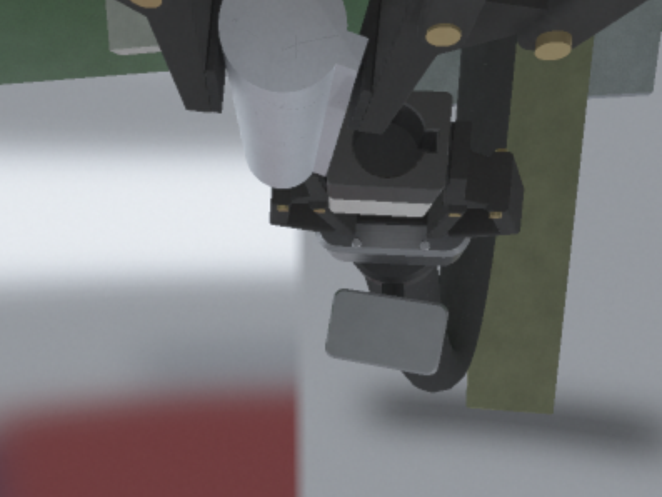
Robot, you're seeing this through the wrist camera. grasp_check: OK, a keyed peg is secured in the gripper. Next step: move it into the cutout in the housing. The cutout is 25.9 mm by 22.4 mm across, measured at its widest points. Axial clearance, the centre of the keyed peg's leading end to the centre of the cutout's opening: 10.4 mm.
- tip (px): (282, 150)
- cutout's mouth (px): (389, 139)
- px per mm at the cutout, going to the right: 3.3
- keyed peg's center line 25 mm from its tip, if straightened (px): (272, 121)
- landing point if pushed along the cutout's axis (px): (285, 160)
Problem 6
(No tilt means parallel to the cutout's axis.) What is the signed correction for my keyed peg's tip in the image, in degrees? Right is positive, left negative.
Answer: 6°
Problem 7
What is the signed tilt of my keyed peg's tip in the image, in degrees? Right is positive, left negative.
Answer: -6°
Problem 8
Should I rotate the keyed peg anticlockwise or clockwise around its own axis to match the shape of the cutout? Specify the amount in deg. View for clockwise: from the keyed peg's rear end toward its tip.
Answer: 15° anticlockwise
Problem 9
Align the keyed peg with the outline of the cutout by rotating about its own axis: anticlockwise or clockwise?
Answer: anticlockwise
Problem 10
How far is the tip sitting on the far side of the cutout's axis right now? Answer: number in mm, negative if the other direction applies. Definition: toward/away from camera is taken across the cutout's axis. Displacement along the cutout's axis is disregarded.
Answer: -5
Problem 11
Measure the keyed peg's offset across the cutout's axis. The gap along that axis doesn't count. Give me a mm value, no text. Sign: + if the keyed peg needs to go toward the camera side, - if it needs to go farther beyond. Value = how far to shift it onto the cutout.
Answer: -5
